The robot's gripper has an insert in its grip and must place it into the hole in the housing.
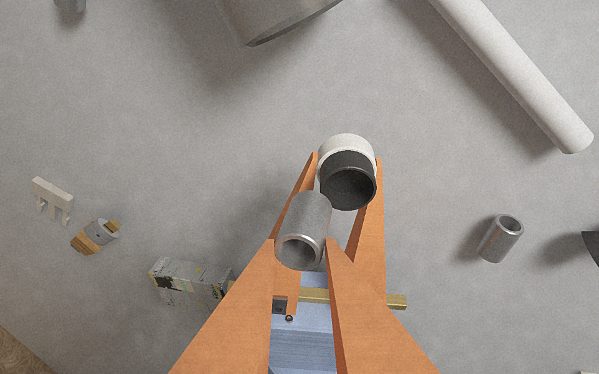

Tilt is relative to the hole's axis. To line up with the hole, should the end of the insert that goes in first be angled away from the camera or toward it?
toward

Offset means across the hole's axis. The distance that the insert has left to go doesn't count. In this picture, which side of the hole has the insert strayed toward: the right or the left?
It has strayed toward the left.

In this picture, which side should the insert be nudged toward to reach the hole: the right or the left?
It should be nudged toward the right.

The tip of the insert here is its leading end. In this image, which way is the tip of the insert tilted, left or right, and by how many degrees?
Right, 9 degrees

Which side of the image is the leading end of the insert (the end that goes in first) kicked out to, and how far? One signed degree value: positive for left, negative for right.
-9°

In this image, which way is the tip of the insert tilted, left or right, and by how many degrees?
Right, 9 degrees
